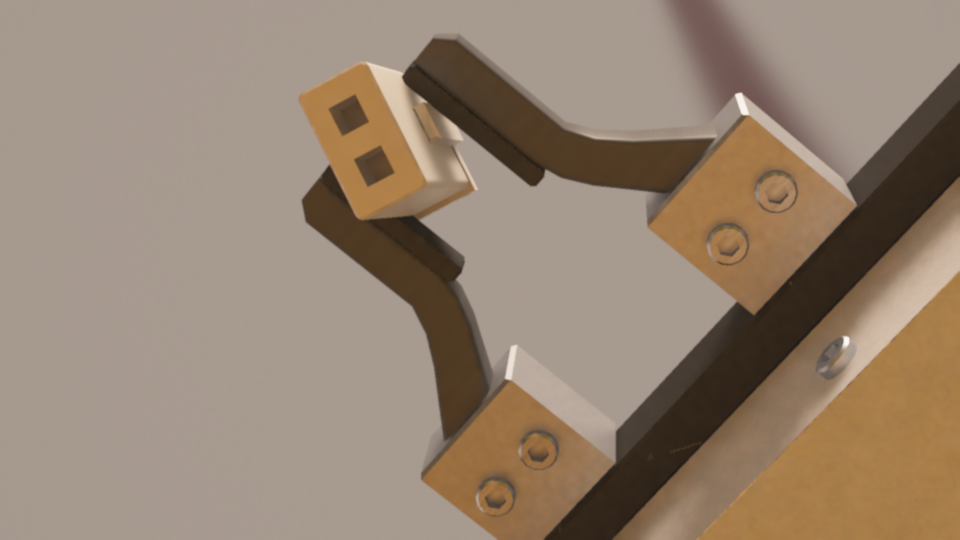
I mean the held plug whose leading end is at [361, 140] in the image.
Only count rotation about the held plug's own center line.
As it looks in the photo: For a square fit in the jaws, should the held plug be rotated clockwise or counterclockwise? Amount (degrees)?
counterclockwise, 21°
